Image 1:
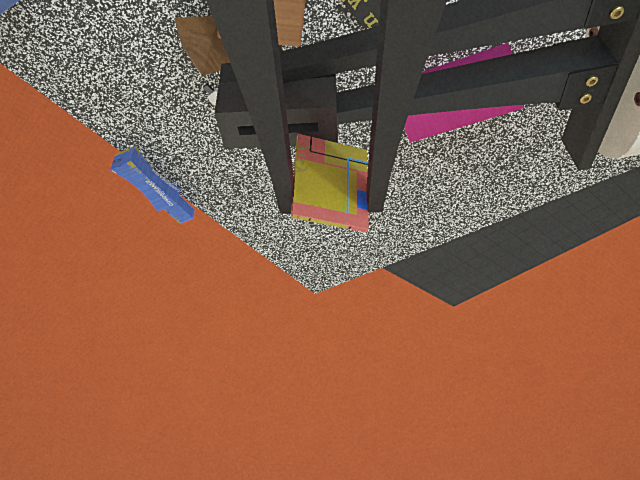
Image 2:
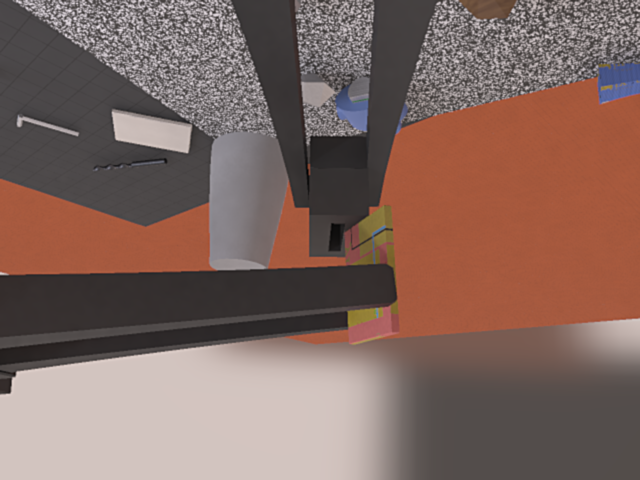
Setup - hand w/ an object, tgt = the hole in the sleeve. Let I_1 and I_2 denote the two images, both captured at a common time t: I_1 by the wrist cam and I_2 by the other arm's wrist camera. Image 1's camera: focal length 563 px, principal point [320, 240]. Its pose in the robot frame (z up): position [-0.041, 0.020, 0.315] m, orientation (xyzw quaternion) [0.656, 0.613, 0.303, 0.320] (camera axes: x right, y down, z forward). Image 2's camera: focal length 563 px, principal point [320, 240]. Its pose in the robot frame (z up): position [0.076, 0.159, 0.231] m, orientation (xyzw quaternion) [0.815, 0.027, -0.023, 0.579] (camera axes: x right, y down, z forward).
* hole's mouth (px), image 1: [278, 128]
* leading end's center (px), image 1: [332, 143]
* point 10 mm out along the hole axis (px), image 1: [276, 151]
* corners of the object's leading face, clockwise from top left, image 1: [298, 133], [367, 149], [364, 153], [296, 137]
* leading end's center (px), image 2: [366, 219]
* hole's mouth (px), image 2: [336, 238]
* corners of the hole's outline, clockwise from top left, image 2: [330, 223], [345, 223], [340, 251], [328, 251]
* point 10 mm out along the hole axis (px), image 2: [336, 270]
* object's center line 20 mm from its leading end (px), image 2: [370, 292]
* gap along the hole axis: 0 mm
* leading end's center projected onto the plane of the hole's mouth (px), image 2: [366, 218]
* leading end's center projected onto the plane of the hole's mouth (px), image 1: [332, 142]
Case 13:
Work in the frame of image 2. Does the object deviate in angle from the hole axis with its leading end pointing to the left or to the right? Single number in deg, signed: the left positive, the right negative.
2
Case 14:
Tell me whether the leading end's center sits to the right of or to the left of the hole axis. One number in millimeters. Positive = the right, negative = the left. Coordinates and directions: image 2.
9
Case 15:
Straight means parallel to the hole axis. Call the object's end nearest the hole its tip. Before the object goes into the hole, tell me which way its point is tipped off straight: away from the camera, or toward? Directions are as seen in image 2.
Toward
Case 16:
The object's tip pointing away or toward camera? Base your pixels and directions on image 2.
toward
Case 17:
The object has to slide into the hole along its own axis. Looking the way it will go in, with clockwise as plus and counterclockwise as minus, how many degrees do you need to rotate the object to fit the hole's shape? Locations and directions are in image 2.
-21°
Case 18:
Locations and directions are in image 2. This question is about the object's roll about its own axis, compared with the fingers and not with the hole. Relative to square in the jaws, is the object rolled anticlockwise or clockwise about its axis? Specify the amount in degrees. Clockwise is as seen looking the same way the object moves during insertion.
clockwise, 19°
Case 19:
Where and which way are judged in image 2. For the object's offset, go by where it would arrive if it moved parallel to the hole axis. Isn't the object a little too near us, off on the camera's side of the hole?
Yes
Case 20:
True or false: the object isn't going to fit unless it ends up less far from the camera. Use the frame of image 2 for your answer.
False
